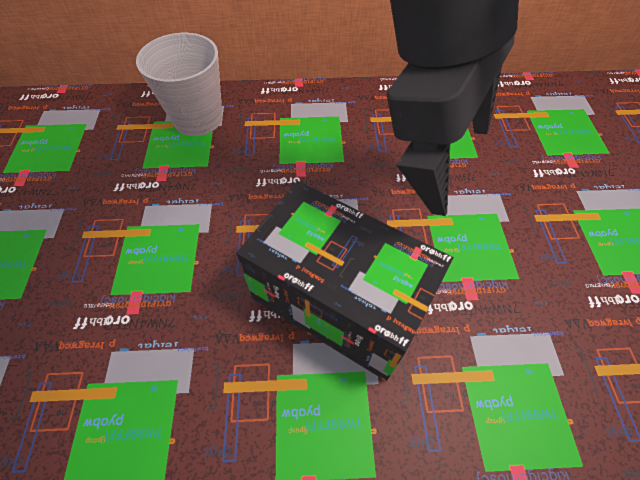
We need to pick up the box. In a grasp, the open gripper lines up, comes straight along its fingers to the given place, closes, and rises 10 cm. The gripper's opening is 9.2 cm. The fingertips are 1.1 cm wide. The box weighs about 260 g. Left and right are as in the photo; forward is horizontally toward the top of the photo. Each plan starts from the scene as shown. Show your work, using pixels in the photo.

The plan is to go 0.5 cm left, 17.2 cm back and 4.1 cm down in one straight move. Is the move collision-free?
Path of the gripper's tip: (461, 170) to (484, 417)
Height above the table: 11.5 cm to 7.4 cm
Nothing is in the way.
Answer: Yes.

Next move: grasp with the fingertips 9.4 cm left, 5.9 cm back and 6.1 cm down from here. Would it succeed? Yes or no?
Open fingertips: (311, 319) and (364, 233)
Their height above the table: 5.5 cm
Way in: clear.
The fingers overlap it by 3.9 cm from their tips.
Width at the pads: 8.4 cm
Once gripped, the pads press on it head-on.
Weight: about 260 g
Center of mass: (341, 281)
The pads can hold that.
Answer: Yes

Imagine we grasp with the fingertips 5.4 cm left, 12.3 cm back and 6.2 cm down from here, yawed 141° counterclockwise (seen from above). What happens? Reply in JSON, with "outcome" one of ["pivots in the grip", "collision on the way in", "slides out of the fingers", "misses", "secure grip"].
Open fingertips: (339, 373) and (449, 329)
Their height above the table: 5.4 cm
Way in: clear.
The fingers overlap it by 3.7 cm from their tips.
They meet a corner or a slope.
That's too steep for friction to hold.
Answer: {"outcome": "slides out of the fingers"}

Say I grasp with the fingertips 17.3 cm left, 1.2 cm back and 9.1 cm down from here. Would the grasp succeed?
Open fingertips: (225, 280) and (281, 209)
Their height above the table: 2.4 cm
Way in: clear.
Between the pads: nothing. They close 1.9 cm to the side of it.
Answer: No.

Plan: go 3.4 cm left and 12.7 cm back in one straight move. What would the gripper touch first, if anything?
Path of the gripper's tip: (461, 170) to (445, 327)
Height above the table: 11.5 cm to 11.5 cm
Nothing is in the way.
Answer: Nothing
